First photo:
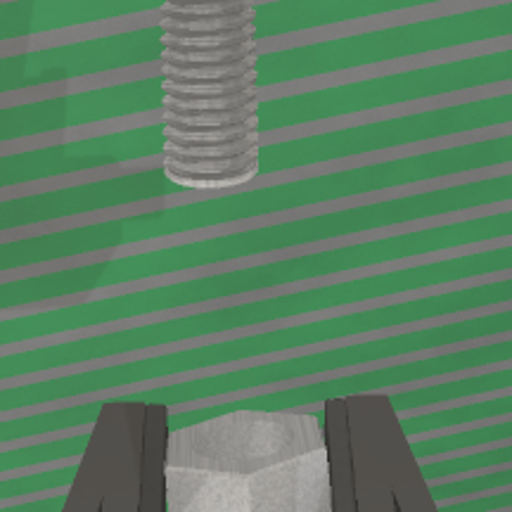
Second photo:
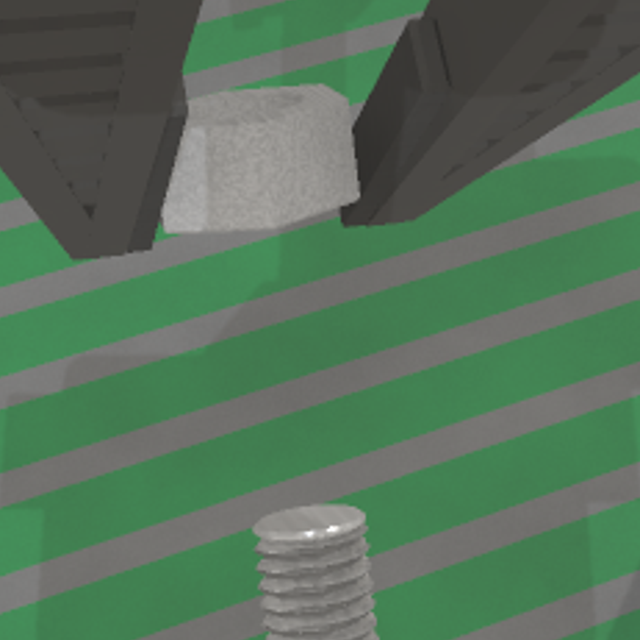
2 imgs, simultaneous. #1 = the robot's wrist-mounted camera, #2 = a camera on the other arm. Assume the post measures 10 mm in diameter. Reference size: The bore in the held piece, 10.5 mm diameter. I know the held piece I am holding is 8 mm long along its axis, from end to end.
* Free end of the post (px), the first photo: x=211, y=172
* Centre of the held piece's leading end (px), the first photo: x=243, y=439
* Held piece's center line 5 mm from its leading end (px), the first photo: x=248, y=490
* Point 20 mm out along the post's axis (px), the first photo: x=216, y=358
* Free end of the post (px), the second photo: x=309, y=518
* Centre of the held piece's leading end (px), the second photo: x=254, y=206
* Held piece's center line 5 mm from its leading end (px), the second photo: x=246, y=147
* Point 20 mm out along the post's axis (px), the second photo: x=285, y=285
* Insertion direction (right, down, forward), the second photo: [0.10, 0.99, 0.00]
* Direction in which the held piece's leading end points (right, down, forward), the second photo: [0.12, 0.97, 0.20]
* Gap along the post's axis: 2.71 cm
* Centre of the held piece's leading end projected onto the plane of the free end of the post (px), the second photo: x=287, y=531
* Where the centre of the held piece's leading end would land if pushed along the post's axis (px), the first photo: x=237, y=183
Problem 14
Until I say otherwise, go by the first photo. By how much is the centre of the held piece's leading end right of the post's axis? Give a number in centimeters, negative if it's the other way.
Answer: 0.26
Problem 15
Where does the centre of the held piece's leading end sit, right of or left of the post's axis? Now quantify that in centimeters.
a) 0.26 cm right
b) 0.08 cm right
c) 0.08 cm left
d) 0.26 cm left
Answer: a
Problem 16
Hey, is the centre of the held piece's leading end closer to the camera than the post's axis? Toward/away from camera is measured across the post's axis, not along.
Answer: Yes
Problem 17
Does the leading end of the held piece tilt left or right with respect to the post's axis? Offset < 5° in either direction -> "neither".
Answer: neither
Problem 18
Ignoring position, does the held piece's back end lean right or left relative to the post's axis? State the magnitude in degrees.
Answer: Right, 4°
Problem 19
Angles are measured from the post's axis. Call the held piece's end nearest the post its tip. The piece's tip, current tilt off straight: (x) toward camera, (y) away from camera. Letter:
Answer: y
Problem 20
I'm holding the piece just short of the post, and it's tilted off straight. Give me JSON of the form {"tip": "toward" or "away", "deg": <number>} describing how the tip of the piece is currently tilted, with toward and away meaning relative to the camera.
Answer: {"tip": "away", "deg": 11}
